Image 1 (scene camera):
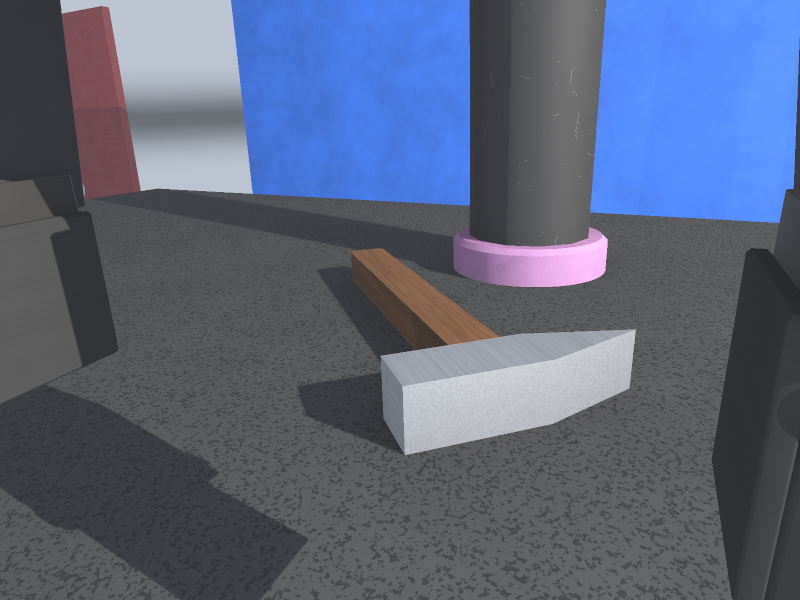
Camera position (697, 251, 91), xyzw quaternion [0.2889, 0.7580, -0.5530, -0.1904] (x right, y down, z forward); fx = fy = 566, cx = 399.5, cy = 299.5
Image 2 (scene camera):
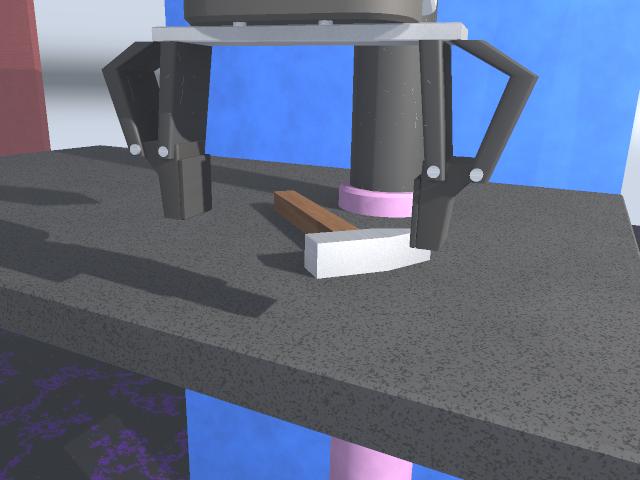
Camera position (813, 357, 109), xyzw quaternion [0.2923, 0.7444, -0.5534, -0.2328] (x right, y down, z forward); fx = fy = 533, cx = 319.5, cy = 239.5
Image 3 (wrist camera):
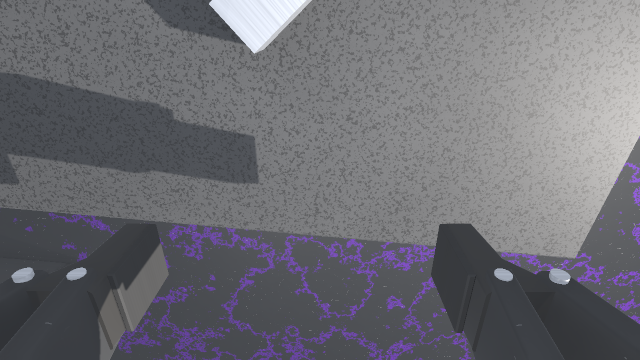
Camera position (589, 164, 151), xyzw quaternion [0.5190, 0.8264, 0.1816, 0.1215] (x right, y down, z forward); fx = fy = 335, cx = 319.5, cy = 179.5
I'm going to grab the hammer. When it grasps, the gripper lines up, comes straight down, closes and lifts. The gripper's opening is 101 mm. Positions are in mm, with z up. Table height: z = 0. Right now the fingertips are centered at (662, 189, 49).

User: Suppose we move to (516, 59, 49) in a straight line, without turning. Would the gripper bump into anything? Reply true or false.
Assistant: false
